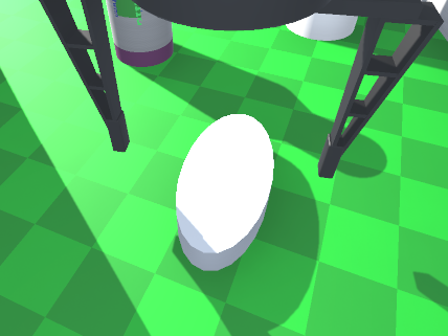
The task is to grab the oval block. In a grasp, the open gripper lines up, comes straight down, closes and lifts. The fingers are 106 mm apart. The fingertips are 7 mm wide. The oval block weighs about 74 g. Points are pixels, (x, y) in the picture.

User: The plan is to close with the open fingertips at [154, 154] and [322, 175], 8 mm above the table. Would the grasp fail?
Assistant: No.
